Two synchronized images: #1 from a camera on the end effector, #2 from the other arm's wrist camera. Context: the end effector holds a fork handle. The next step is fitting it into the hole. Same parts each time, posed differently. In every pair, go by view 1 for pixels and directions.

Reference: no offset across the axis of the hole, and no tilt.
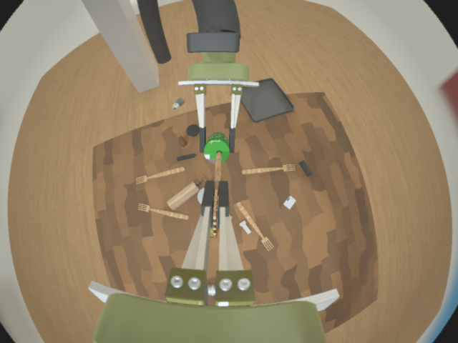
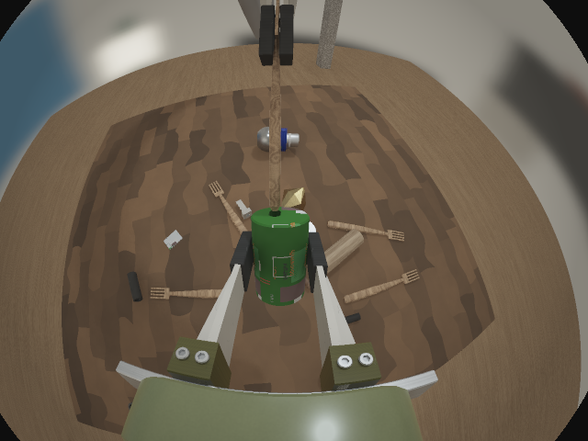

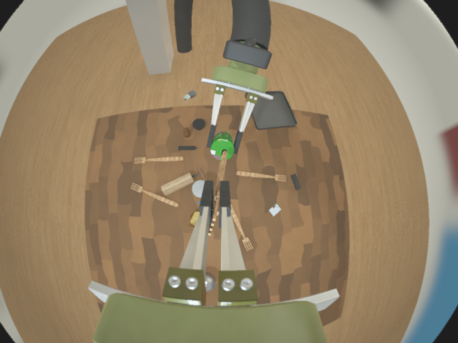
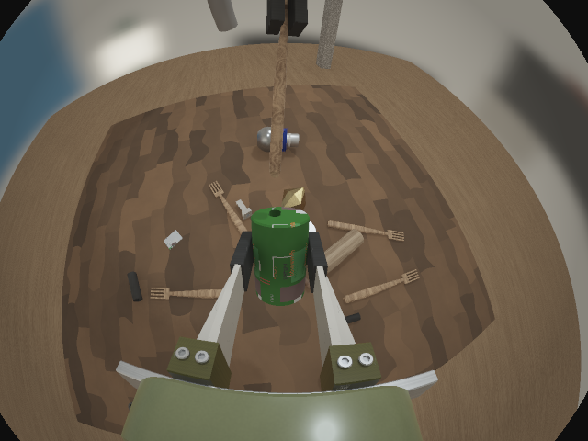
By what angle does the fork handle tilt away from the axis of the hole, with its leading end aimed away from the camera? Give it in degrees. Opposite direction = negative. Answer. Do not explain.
-1

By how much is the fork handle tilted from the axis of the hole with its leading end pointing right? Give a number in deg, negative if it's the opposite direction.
3

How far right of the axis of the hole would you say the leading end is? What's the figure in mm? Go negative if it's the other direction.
1.0

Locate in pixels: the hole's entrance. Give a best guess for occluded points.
(224, 152)

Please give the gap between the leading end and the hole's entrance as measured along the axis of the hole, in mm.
27.4 mm

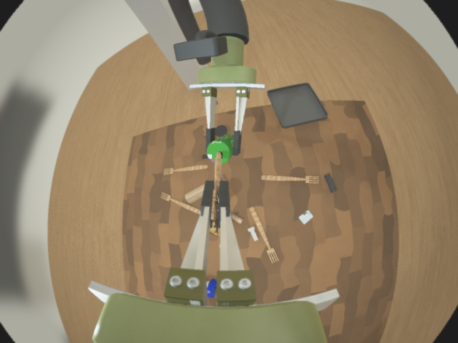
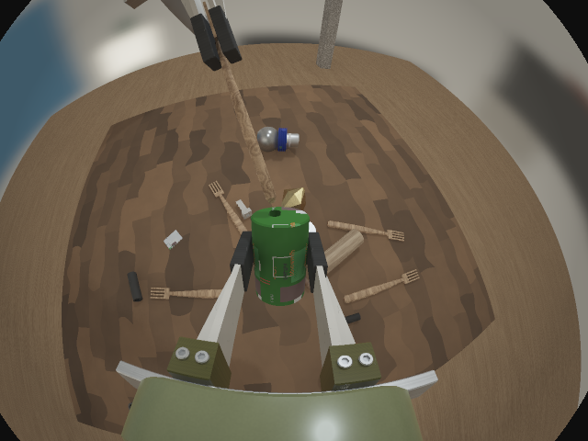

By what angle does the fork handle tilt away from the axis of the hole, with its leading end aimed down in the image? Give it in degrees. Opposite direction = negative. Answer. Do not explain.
-1

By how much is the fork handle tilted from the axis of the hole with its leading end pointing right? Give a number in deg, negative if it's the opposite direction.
-19

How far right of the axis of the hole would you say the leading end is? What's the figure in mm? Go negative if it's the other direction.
1.5

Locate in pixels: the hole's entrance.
(220, 155)

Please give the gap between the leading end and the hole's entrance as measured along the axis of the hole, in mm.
9.7 mm

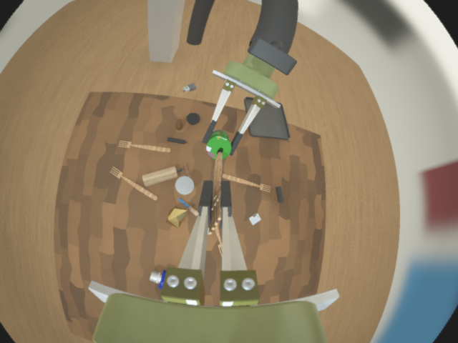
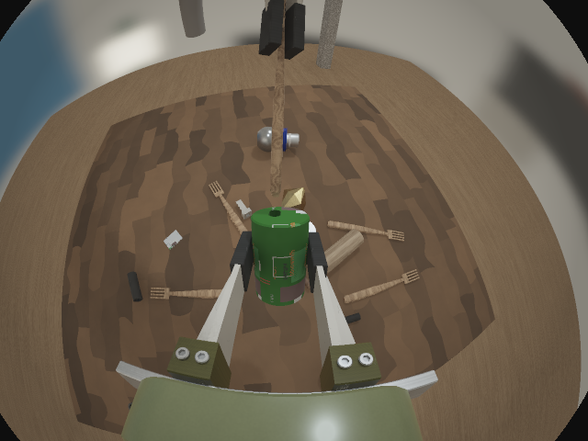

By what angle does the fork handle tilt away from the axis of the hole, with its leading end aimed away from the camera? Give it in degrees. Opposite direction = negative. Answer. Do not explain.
0

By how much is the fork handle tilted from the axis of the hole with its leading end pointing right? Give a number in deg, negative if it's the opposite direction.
2

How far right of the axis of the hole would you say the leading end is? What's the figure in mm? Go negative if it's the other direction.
-1.6

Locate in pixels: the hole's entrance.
(220, 151)

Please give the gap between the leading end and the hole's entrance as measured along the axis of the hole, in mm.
12.1 mm

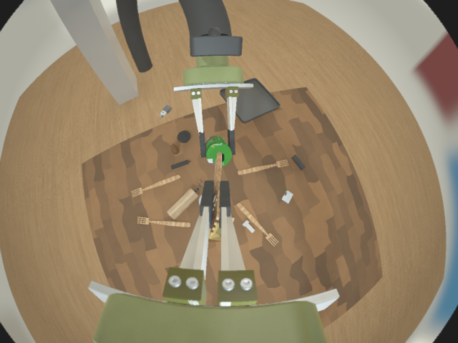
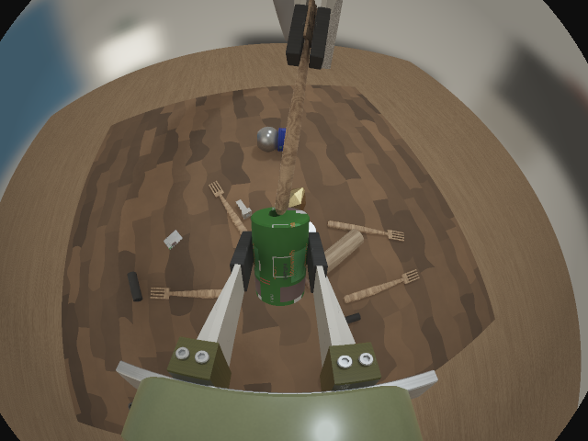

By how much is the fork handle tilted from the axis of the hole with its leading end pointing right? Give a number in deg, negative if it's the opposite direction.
7

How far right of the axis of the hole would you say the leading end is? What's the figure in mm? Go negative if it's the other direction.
-2.7

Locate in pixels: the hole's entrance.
(221, 157)

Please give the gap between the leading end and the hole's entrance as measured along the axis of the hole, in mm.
2.0 mm
